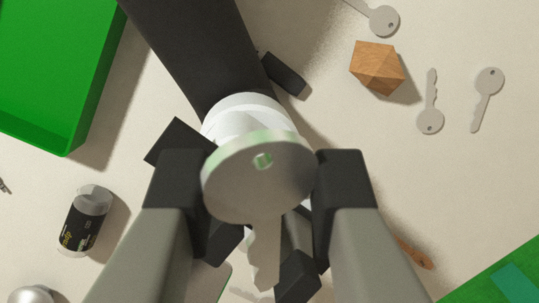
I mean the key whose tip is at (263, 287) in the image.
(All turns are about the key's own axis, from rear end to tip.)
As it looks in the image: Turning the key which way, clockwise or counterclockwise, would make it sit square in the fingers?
clockwise
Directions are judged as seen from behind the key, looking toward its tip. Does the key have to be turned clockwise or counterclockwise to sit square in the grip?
clockwise
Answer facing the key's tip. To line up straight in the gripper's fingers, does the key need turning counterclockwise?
yes
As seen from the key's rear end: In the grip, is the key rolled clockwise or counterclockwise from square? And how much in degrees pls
counterclockwise, 17°
